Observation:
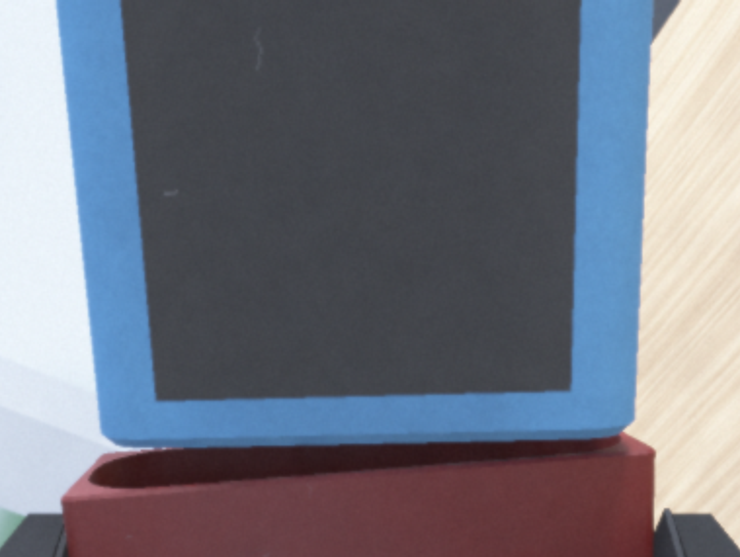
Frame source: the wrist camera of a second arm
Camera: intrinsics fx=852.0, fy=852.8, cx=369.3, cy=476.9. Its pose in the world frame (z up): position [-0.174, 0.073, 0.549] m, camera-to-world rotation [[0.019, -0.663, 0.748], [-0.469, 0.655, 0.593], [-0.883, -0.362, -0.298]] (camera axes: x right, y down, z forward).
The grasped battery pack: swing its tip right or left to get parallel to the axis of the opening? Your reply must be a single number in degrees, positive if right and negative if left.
2
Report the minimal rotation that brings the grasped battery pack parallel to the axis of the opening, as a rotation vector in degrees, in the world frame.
[-2, -1, -1]
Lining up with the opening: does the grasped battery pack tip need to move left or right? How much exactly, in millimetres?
Left, 1.0 mm
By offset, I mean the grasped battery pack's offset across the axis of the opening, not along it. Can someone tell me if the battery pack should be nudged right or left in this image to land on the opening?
It should be nudged left.
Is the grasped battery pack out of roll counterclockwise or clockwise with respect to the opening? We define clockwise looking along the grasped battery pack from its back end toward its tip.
Clockwise
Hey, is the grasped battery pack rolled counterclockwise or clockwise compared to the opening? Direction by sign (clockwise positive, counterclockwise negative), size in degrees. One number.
7
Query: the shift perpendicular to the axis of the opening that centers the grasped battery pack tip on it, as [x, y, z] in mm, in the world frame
[3.0, 2.0, 0.3]
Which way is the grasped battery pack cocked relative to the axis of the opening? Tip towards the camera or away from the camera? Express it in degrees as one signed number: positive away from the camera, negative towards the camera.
-1
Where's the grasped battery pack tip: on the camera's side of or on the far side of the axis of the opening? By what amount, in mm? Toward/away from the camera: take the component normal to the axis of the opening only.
Camera's side, 3.4 mm
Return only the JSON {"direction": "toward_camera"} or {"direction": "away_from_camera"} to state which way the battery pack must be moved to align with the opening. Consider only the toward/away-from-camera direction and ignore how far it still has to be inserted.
{"direction": "away_from_camera"}
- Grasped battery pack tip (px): [365, 431]
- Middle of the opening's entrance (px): [358, 450]
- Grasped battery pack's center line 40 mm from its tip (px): [353, 35]
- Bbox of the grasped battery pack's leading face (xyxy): [115, 417, 620, 448]
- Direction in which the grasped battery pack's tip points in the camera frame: [0.03, 0.97, 0.23]
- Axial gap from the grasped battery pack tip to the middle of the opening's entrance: 2.9 mm
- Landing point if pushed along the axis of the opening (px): [367, 457]
